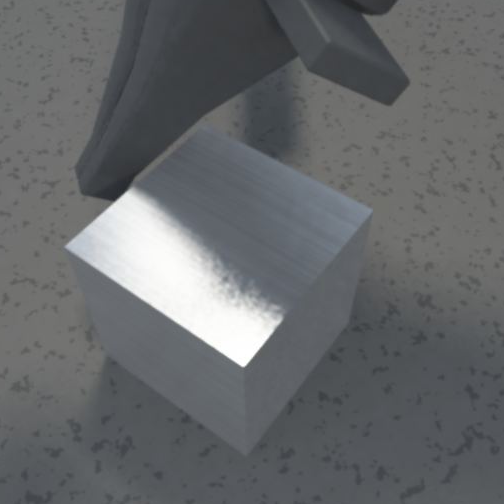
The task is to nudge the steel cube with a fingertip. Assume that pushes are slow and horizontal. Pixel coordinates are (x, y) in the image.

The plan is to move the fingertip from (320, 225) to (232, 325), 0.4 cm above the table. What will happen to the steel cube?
It slides along with almost no turn.
